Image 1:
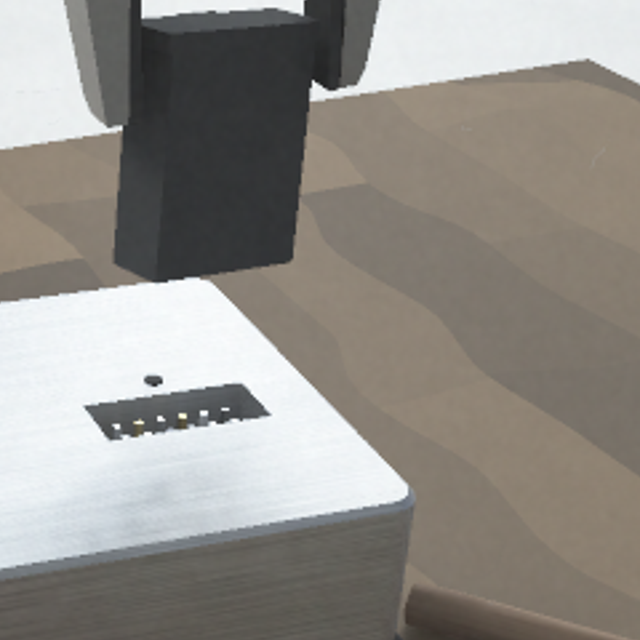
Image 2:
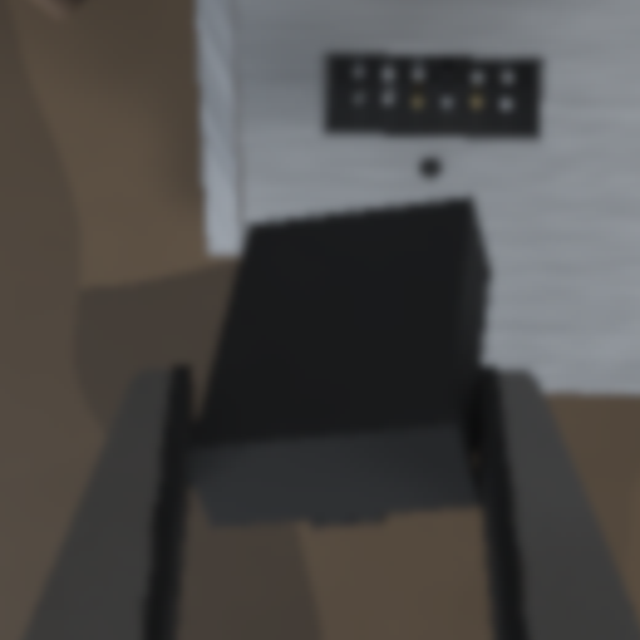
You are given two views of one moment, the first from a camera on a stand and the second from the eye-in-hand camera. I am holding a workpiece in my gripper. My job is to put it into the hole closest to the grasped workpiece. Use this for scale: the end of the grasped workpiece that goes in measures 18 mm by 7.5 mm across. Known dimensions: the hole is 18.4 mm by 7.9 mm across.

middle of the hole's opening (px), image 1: [177, 410]
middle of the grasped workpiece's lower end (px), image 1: [203, 264]
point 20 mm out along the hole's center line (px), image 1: [188, 238]
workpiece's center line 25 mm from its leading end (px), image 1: [224, 25]
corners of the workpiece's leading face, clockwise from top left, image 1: [112, 265], [247, 244], [292, 263], [154, 285]
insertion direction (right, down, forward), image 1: [0.01, 0.85, 0.52]
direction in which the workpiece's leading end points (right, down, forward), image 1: [-0.03, 0.92, 0.40]
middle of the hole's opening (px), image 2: [432, 96]
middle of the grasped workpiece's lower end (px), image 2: [371, 243]
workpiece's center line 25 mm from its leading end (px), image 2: [329, 473]
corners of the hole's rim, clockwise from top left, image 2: [321, 51], [545, 57], [540, 141], [322, 135]
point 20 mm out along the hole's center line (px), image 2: [429, 221]
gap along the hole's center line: 13.8 mm
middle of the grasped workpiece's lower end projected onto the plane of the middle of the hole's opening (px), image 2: [377, 157]
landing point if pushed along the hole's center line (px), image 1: [194, 379]

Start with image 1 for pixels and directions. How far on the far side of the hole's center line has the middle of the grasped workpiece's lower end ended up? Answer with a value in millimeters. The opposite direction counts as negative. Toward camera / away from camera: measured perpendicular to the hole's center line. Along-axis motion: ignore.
7.3

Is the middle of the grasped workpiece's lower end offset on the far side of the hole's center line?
yes

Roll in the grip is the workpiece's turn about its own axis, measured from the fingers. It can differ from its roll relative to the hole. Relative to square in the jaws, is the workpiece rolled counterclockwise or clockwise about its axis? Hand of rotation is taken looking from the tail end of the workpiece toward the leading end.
counterclockwise

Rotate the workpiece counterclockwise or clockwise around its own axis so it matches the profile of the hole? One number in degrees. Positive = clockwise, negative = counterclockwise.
14

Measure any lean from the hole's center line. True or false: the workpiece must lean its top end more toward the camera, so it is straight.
True

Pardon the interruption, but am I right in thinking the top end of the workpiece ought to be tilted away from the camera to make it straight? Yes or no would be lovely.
No

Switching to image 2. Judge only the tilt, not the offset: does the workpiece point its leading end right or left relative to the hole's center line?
right

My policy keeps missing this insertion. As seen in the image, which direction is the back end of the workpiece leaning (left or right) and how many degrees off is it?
Left, 4 degrees
